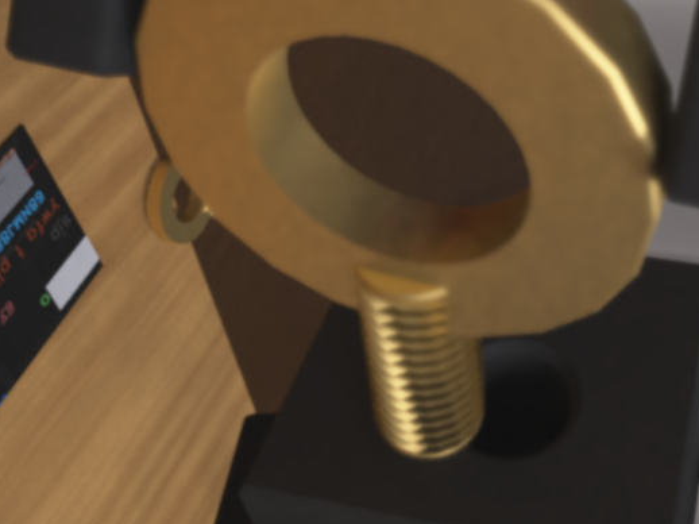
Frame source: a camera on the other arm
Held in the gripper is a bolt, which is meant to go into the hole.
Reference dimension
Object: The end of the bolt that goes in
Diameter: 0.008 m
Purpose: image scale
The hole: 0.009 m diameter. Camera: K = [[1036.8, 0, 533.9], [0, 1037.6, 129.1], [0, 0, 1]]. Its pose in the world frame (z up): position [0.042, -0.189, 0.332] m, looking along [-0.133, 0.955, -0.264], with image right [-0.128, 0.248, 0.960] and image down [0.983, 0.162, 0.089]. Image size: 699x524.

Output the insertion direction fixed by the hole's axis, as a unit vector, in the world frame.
[0.64, 0.77, -0.05]
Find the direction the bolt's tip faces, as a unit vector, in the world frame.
[0.64, 0.76, -0.12]
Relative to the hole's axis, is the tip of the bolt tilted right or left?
Left
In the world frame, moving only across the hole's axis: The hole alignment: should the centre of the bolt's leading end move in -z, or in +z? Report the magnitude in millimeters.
+z, 5.2 mm
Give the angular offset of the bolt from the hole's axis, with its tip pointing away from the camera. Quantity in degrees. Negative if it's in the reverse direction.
2
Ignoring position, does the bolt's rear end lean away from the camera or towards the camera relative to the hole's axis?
Towards
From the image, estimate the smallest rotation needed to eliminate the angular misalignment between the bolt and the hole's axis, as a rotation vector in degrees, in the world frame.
[3, -3, 0]
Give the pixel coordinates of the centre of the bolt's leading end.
(430, 412)
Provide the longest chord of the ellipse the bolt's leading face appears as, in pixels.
106 px
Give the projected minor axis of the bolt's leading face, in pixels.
91 px
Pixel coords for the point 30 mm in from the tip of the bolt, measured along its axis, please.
(399, 98)
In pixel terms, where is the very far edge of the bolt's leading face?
(424, 368)
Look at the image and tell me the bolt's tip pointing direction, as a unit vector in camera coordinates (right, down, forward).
[-0.01, 0.74, 0.67]
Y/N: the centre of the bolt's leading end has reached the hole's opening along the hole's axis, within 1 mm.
Yes
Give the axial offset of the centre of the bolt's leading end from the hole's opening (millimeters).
0.4 mm
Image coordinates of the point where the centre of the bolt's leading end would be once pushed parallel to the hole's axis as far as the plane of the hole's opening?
(431, 415)
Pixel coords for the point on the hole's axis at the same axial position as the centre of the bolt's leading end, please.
(510, 394)
